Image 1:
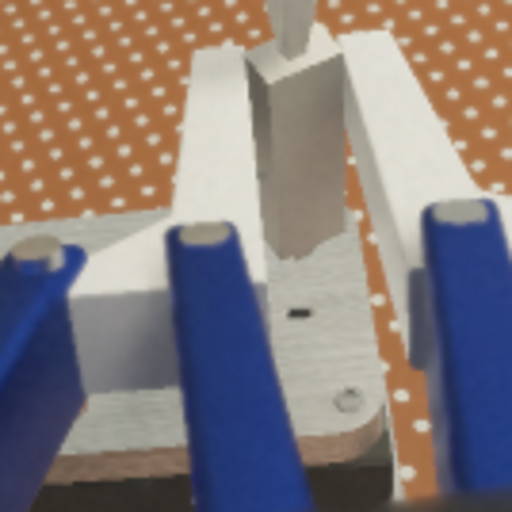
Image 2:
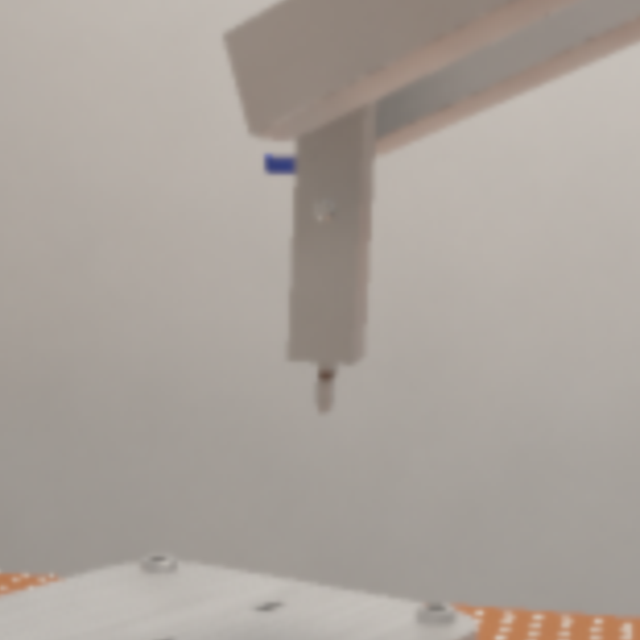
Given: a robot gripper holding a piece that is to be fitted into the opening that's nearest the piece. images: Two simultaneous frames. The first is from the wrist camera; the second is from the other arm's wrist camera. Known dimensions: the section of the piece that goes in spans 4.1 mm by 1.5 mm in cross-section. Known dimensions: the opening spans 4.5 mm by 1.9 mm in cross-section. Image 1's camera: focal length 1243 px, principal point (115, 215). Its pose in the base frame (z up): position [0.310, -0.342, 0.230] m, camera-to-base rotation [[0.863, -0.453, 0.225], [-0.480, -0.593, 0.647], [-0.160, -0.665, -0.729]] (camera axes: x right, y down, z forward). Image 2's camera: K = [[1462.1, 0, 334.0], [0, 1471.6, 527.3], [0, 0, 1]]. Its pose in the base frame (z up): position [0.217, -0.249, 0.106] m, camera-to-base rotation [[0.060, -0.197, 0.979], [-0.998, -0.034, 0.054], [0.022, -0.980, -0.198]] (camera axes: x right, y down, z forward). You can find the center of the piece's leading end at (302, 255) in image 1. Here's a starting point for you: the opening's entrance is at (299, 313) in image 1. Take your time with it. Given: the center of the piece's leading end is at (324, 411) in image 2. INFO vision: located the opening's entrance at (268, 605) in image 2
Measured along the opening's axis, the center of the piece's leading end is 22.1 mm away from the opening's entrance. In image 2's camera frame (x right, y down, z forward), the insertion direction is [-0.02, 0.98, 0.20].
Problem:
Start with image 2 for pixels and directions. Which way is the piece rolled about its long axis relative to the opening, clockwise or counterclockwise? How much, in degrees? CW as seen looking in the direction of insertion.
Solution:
Hard to tell from this view: probably between 6 deg clockwise and 32 deg counterclockwise. A closer look or another angle would help.
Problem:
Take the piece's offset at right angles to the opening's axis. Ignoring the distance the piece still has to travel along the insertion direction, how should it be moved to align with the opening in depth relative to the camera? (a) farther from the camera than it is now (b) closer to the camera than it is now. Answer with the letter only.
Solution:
a
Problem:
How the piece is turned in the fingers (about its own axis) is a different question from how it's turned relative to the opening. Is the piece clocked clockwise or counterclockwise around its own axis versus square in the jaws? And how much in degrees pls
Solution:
Hard to tell from this view: probably between 5 deg counterclockwise and 43 deg counterclockwise. A closer look or another angle would help.
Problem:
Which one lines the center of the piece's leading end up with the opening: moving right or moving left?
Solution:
left
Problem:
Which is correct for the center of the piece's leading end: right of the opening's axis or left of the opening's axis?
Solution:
right
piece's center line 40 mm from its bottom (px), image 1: (292, 52)
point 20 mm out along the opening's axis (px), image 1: (292, 233)
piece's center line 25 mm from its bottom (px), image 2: (335, 169)
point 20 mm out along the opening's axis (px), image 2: (270, 426)
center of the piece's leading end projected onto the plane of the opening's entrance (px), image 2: (320, 612)
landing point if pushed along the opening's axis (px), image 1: (309, 343)
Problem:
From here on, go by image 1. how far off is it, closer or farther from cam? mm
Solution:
closer, 6.3 mm
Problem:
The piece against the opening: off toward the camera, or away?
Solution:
toward the camera
